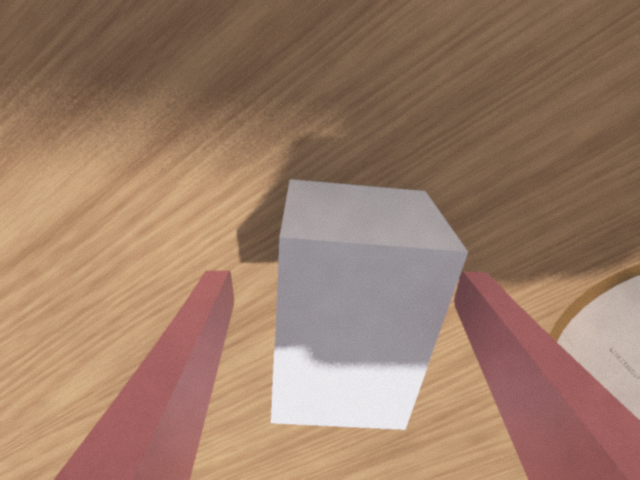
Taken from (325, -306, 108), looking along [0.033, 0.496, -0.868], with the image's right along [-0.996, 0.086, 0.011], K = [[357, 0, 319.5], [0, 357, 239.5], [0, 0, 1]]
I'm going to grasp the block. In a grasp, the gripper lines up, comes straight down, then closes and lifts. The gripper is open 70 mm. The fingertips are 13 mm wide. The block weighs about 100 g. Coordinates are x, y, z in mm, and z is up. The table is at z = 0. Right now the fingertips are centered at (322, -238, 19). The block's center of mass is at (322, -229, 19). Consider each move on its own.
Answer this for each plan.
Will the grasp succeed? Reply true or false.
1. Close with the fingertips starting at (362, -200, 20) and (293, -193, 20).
true
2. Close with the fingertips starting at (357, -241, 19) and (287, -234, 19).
true
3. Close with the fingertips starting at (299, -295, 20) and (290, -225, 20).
false
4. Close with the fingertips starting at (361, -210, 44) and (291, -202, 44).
false
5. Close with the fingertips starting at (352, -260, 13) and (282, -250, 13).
true
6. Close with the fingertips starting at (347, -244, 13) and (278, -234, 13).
true
